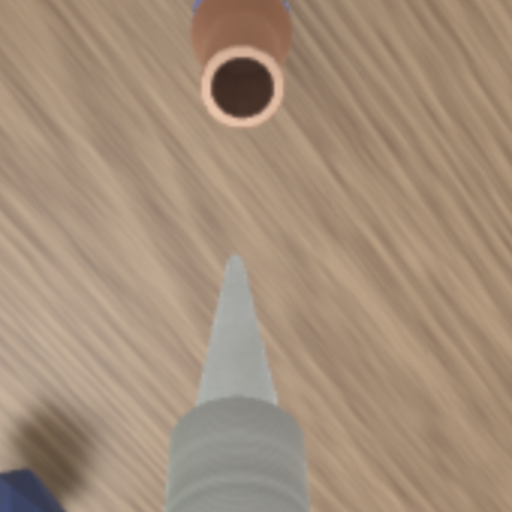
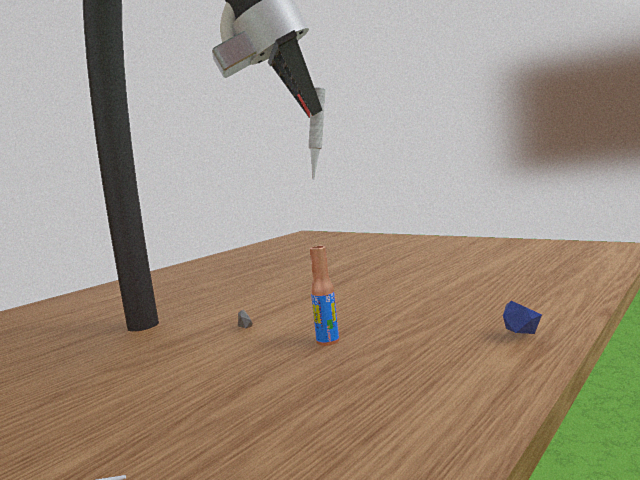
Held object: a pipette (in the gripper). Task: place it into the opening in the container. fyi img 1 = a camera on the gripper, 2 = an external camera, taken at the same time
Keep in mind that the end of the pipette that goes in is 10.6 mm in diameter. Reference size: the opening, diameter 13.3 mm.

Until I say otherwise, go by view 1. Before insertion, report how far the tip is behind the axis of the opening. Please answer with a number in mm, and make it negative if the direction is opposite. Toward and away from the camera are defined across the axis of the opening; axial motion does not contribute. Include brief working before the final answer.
View 1: tip at (235, 261), opening at (242, 88)
View 2: tip at (313, 179), opening at (317, 247)
Let g be the gap along the axis, d the offset away from view 1's camera, and s the offset to the right in view 1
s ≈ -1.4 mm
In view 1 it looks 23.8 mm out along the axis: 0.28 g + 0.96 d + 0.01 s = 23.8
In view 2 it looks 72.7 mm out along the axis: 0.98 g + 0.03 d + 0.19 s = 72.7
Solving: g = 74.4 mm, d = 3.1 mm
Answer: 3.1

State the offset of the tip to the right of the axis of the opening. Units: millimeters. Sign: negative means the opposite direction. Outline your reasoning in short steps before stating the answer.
Tip at (235, 261), opening at (242, 88)
Gap along the axis ≈ 74.2 mm
Pushed straight in, it lands at (235, 103)
Its miss has a component of 6.5 px to the left
Scale that way ≈ 4.79 px/mm
Offset = 6.5 / 4.79 = 1.4 mm
Answer: -1.4

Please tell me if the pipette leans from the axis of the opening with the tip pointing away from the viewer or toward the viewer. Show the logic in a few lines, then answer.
Tip at (235, 261)
30 mm back along its center line: (236, 419)
If it were straight, that would be at (234, 383)
The difference has a component of 38.7 px away from the viewer
At about 7.55 px/mm, that's 38.7 / 7.55 = 5.1 mm
Its rear end leans asin(5.1 / 30) = 10° that way, so its tip points toward the viewer
Answer: toward
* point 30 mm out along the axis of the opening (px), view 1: (243, 134)
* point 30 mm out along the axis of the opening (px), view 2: (314, 220)
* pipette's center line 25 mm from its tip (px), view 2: (314, 156)
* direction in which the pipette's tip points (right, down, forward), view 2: [-0.06, 0.99, 0.14]
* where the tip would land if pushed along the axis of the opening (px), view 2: (320, 247)

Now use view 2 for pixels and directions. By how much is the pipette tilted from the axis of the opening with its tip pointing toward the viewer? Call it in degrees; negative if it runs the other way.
2

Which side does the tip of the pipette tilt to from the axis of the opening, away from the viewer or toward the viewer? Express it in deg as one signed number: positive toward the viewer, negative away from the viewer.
2
